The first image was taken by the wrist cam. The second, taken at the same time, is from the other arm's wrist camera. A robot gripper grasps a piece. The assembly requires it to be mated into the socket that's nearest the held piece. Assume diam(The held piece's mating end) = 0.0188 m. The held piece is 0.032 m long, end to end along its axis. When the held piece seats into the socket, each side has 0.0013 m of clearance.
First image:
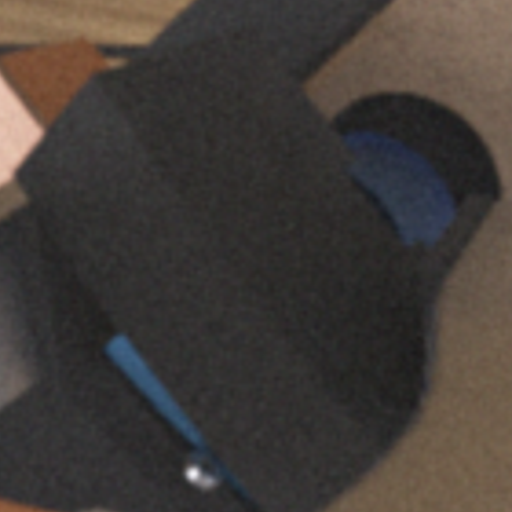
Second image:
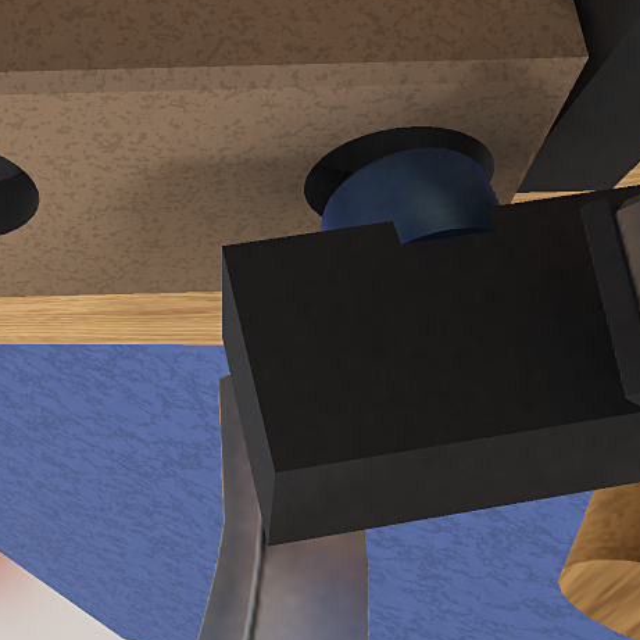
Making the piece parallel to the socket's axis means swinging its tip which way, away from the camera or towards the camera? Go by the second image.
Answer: towards
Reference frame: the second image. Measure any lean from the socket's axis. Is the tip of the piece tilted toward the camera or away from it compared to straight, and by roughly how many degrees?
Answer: Away from the camera, 7°
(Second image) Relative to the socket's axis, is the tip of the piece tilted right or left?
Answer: left
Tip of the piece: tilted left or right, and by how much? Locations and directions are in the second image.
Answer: Left by 10°
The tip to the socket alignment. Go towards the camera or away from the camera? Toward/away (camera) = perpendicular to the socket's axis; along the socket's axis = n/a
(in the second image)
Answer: away
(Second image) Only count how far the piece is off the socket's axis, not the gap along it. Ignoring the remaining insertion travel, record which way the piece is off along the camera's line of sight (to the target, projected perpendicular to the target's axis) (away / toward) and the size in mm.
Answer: Toward, 2 mm
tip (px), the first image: (382, 216)
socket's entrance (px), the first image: (405, 186)
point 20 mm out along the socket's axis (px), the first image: (345, 253)
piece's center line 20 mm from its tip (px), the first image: (276, 282)
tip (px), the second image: (401, 205)
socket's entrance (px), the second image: (397, 182)
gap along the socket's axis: 4 mm
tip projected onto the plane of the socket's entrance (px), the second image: (397, 171)
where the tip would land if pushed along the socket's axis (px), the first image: (394, 202)
